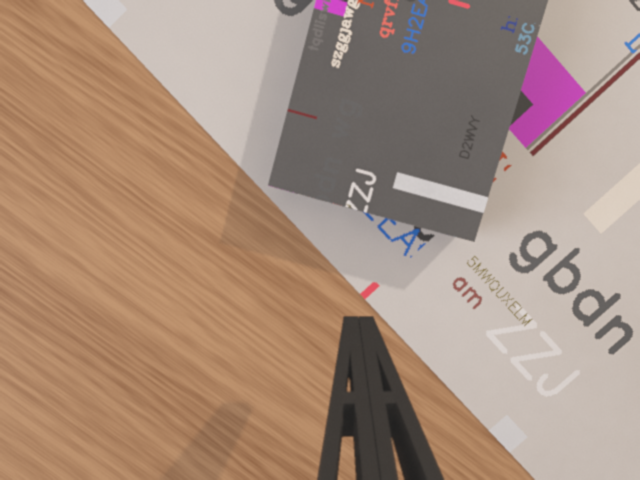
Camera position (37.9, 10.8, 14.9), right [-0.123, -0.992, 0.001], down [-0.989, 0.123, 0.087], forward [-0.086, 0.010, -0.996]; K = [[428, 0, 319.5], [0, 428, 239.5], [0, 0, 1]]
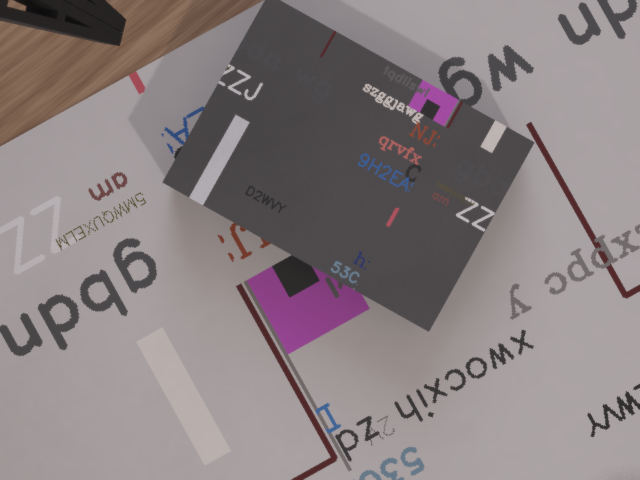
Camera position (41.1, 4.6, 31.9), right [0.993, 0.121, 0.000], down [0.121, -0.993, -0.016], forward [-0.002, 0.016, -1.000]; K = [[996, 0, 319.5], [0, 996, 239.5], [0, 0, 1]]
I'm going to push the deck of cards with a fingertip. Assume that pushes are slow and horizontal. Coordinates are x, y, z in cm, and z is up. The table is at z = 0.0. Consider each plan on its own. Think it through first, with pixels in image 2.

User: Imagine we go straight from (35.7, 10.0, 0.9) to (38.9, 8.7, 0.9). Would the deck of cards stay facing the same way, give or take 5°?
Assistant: Center of mass: (347, 165)
Path: (168, 65) to (266, 119)
The line of the push goes through the center of mass.
That leaves almost no lever to turn it.
Answer: Yes

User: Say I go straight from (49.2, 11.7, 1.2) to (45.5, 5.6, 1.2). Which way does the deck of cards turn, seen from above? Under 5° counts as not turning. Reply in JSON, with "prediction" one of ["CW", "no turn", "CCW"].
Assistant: Center of mass: (347, 165)
Path: (608, 60) to (465, 241)
Looking along the push, its line passes 4.3 cm left of the center of mass.
Pushing on the left turns it clockwise.
Answer: {"prediction": "CW"}

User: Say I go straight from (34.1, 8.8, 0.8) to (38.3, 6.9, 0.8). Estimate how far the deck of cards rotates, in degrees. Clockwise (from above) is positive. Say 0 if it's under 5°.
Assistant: Center of mass: (347, 165)
Path: (112, 97) to (238, 172)
Looking along the push, its line passes 1.9 cm right of the center of mass.
Pushing on the right turns it counterclockwise.
Answer: -10

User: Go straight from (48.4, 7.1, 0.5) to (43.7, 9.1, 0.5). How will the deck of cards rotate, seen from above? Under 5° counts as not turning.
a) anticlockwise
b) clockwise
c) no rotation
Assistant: Center of mass: (347, 165)
Path: (558, 205) to (417, 127)
Looking along the push, its line passes 2.2 cm right of the center of mass.
Pushing on the right turns it counterclockwise.
Answer: a
